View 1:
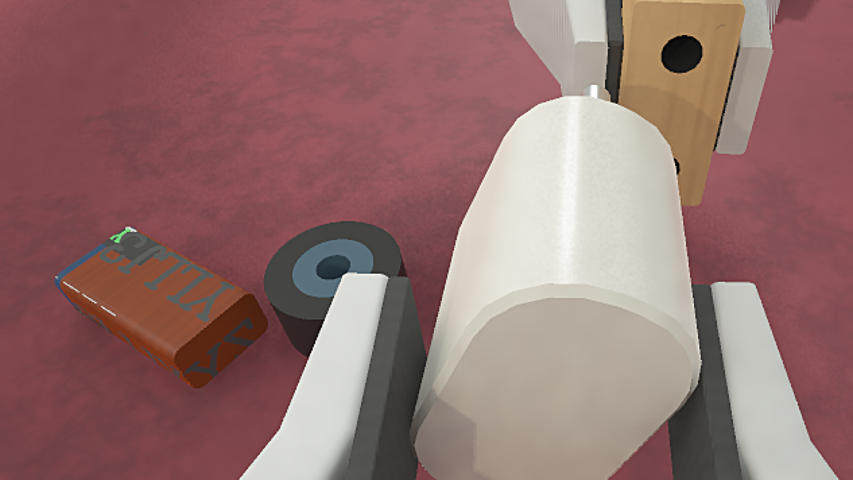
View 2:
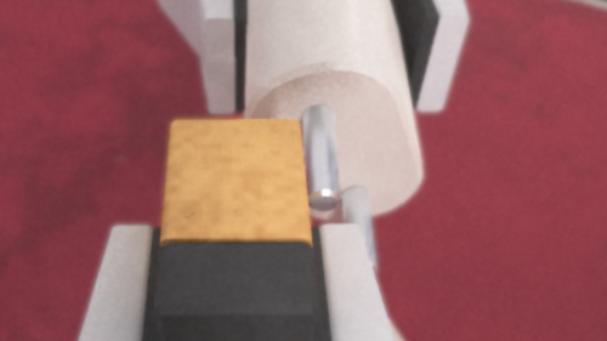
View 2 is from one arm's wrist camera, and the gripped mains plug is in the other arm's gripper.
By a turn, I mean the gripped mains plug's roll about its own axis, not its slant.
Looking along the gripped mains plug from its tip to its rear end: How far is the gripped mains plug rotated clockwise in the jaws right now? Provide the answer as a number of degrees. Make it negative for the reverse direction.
-24
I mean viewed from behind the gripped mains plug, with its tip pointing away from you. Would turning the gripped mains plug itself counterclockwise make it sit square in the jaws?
Yes
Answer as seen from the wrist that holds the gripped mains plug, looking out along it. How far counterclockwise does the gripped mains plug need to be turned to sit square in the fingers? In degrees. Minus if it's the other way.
24
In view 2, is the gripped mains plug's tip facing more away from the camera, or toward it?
Toward
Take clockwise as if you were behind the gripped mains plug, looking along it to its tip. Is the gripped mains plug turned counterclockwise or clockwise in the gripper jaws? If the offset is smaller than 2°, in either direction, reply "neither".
Clockwise
